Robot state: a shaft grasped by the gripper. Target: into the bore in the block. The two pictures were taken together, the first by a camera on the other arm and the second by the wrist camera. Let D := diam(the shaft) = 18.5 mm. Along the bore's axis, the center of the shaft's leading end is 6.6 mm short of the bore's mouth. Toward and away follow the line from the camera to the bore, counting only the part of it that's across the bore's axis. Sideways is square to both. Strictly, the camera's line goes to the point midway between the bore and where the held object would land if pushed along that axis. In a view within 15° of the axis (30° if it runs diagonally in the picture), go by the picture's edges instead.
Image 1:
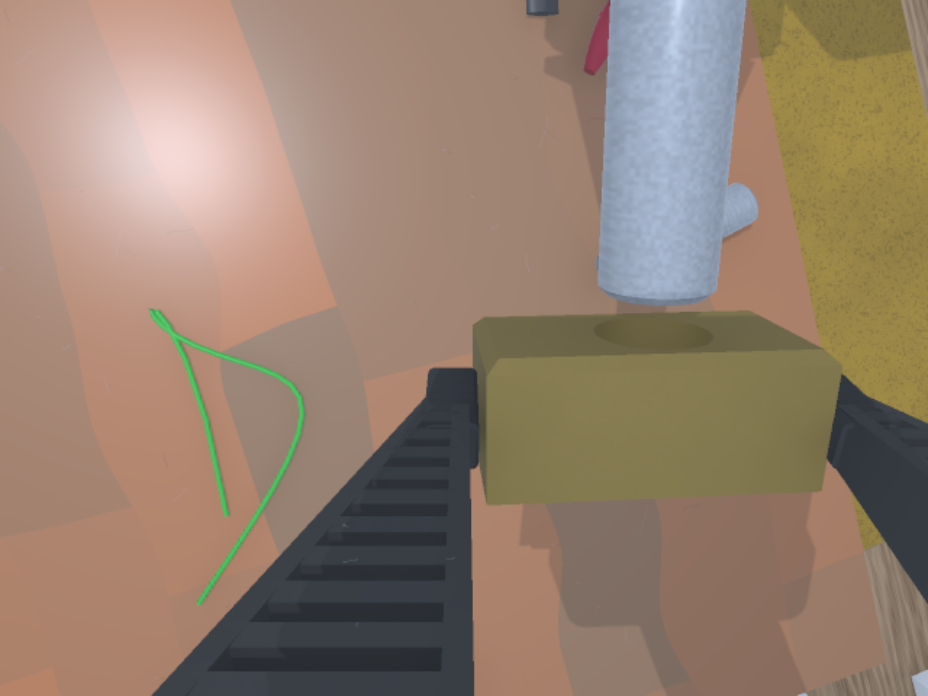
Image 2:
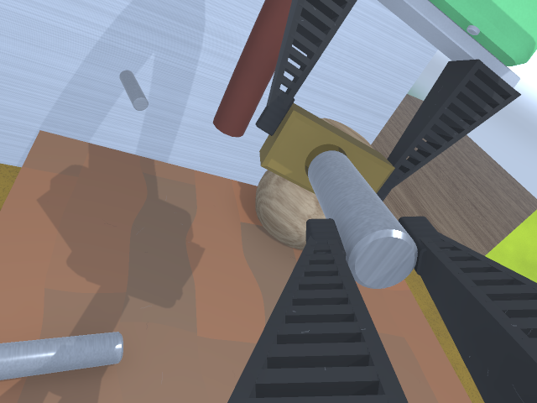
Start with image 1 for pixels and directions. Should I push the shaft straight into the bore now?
Yes. It's lined up and straight, so guide it straight in.

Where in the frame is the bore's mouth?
[652, 332]

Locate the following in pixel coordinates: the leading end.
[655, 293]

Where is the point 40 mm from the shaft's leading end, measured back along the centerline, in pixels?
[675, 21]

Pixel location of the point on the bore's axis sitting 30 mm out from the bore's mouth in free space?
[667, 142]

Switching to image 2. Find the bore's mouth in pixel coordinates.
[326, 165]

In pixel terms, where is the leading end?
[329, 170]

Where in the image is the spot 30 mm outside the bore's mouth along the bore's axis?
[341, 193]

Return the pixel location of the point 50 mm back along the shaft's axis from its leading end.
[363, 228]

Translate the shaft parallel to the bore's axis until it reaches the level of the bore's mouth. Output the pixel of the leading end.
[326, 165]

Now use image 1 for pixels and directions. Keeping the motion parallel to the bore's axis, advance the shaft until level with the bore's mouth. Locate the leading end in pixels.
[652, 332]
